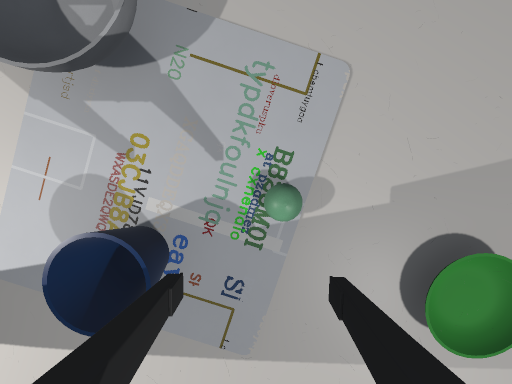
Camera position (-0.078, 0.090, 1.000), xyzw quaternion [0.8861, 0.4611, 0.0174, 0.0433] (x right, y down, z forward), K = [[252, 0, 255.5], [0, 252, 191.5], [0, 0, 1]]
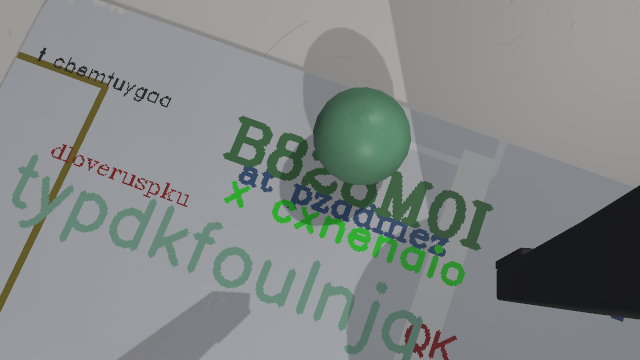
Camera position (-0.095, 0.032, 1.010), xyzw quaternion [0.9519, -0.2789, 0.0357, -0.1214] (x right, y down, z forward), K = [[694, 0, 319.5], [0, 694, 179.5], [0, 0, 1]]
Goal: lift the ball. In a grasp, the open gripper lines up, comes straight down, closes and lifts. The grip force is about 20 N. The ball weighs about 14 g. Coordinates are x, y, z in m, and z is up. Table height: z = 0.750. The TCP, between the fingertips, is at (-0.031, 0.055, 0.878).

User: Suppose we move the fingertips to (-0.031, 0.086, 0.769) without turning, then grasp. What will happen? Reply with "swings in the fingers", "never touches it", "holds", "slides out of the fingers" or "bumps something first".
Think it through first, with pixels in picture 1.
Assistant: Open fingertips: (244, 212) and (323, 213)
Their height above the table: 0.019 m
Way in: clear.
The fingers overlap it by 0.016 m from their tips.
Width at the pads: 0.033 m
Once gripped, the pads press on it about 15° from head-on.
Weight: about 14 g
Center of mass: (283, 202), 0.009 m horizontally from the middle of where it's gripped
The pads can hold that.
Answer: holds
